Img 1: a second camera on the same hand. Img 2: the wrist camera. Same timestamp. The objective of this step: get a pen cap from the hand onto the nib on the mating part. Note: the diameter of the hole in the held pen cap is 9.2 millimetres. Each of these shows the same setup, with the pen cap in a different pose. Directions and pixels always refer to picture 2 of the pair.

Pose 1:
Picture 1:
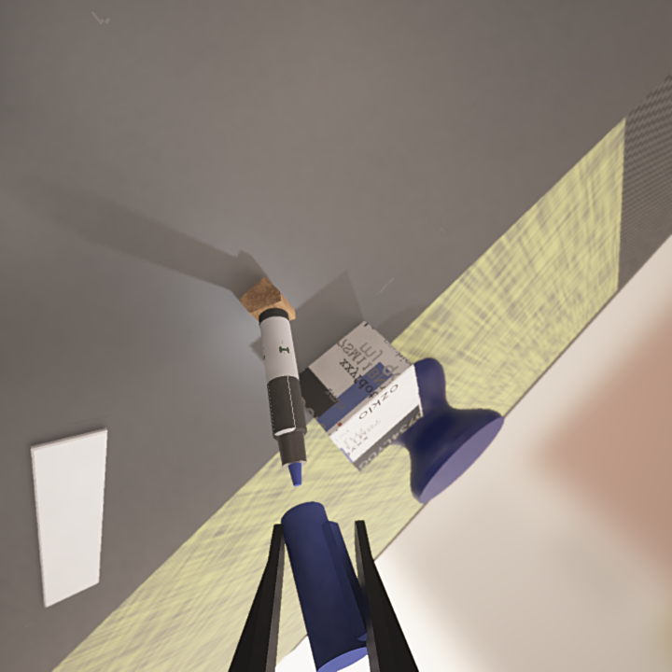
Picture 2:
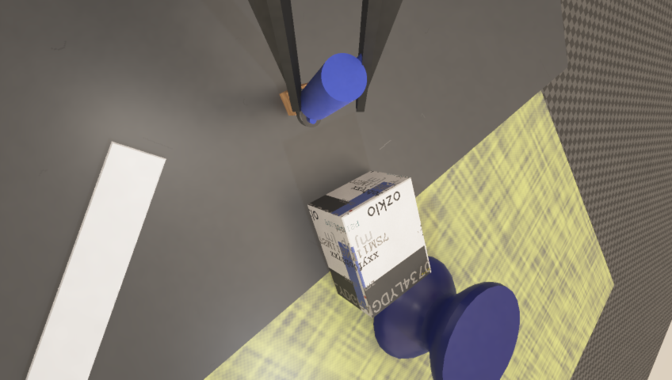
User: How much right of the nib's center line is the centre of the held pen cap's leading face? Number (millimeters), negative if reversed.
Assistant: 0.3

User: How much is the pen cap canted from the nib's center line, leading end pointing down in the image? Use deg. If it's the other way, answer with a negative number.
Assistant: 18

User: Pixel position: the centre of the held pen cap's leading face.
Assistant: [315, 102]

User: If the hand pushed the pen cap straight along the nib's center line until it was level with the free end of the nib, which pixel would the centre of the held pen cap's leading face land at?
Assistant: [313, 98]

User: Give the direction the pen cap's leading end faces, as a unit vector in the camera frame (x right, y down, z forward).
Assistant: [-0.28, -0.06, 0.96]

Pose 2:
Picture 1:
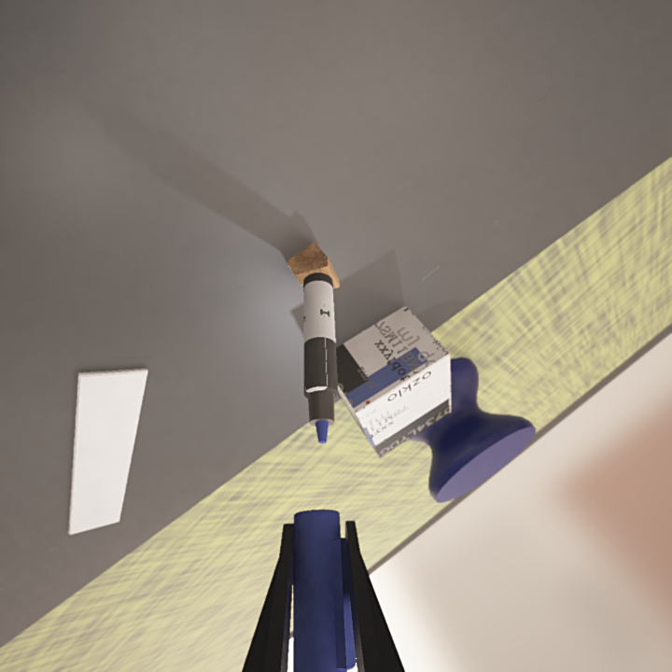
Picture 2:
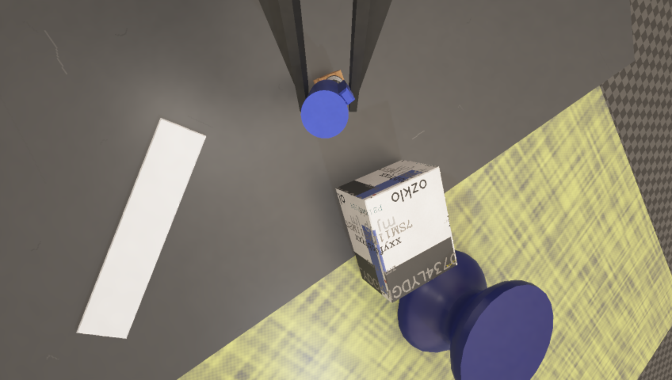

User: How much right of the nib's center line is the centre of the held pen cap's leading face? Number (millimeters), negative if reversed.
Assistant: -2.0

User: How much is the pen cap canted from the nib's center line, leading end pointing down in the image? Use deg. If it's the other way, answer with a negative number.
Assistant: 0

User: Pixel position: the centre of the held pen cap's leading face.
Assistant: [326, 97]

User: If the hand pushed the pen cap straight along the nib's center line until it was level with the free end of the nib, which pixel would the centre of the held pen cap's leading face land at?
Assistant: [328, 91]

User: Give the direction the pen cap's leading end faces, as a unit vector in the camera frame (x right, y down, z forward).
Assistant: [0.00, -0.38, 0.92]

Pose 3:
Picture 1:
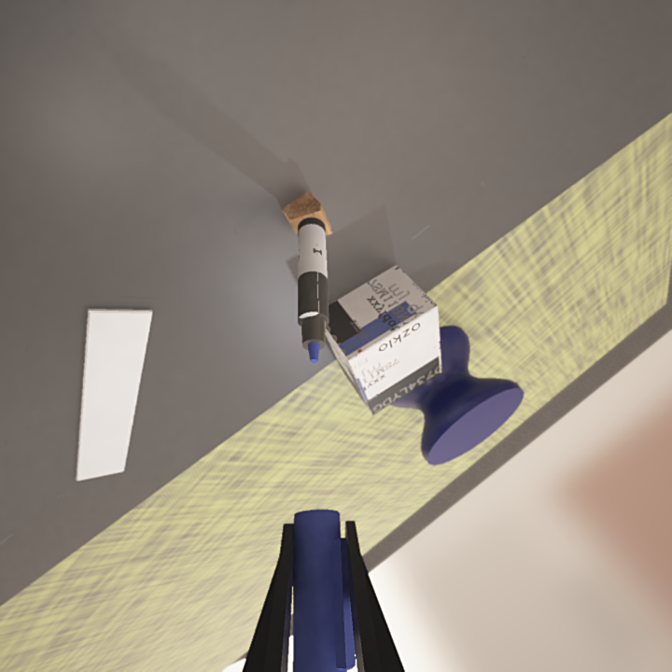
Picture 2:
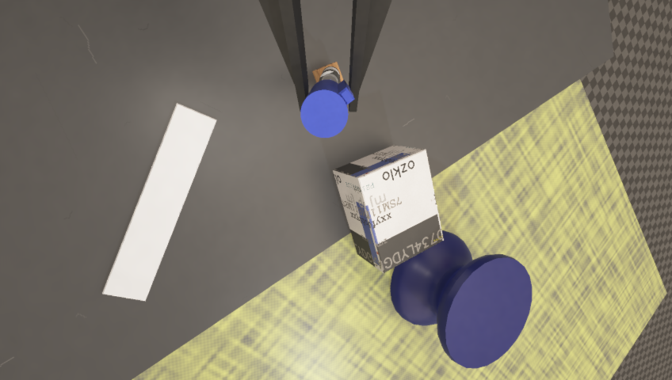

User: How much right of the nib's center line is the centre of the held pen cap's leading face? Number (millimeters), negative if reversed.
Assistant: 0.0

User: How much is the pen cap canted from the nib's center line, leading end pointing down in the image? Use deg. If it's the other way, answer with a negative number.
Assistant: 0

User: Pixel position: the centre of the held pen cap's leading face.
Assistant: [327, 98]

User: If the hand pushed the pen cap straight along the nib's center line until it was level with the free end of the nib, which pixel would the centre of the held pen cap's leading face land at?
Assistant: [329, 85]

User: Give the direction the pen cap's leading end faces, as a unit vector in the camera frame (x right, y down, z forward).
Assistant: [0.00, -0.38, 0.93]
